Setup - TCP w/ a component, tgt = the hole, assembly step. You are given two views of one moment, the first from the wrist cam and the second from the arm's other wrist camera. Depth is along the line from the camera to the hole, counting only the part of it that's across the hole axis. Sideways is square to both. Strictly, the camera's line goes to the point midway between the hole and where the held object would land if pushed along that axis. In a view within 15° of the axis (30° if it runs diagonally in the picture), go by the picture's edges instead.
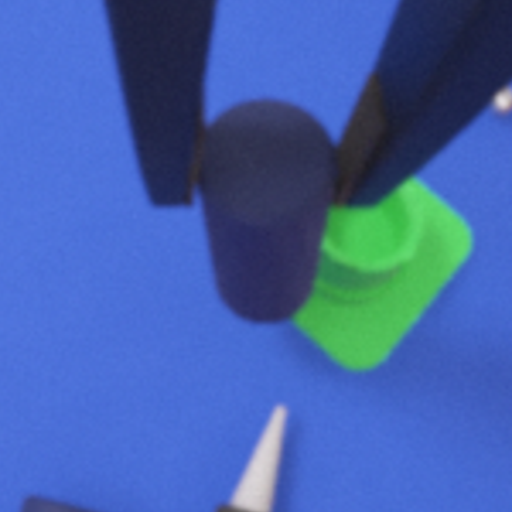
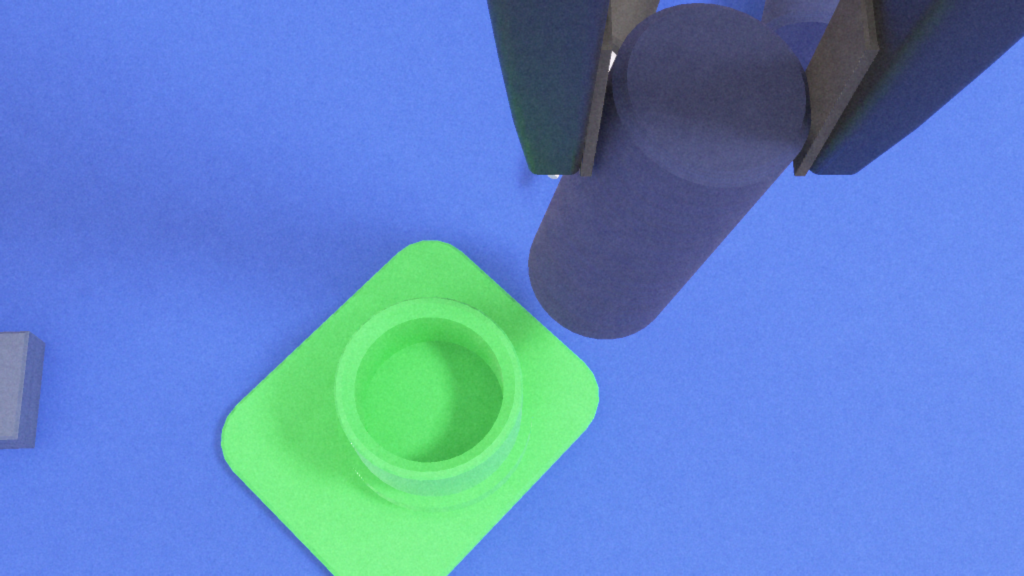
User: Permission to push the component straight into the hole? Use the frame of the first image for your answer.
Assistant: No. Tilt the component's top 7 degrees to the right and 5 degrees further from the camera, pivoting on its tip. Shift the component 15.0 mm to the right and 32.5 mm further from the camera. Then push it straight in.
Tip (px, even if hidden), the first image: (264,277)
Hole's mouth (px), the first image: (367,214)
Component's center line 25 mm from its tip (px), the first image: (265,241)
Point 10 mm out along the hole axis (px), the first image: (376,198)
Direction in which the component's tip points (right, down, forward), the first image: [0.15, 0.31, 0.94]
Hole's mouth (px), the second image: (428,385)
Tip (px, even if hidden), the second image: (598,272)
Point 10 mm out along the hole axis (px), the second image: (424,370)
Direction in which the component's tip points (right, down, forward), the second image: [-0.15, 0.33, 0.93]
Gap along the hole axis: 4.1 mm
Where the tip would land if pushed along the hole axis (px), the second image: (596,280)
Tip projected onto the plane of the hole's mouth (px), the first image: (262,282)
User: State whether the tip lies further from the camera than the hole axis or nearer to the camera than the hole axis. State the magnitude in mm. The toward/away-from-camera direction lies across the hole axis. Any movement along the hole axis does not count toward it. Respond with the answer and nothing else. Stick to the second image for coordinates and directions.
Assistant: 20.1 mm further
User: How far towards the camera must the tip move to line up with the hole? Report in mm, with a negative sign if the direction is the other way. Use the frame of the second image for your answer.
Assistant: +20.1
